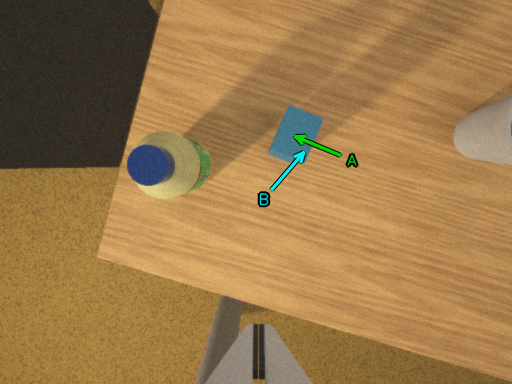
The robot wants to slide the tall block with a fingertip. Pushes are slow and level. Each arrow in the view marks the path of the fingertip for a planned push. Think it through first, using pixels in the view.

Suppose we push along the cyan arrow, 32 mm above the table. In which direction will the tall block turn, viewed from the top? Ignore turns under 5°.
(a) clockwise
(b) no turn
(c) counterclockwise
Center of mass: [290, 139]
Path: [272, 189] to [303, 152]
Looking along the push, its line passes 18 mm right of the center of mass.
Pushing on the right turns it counterclockwise.
Answer: c
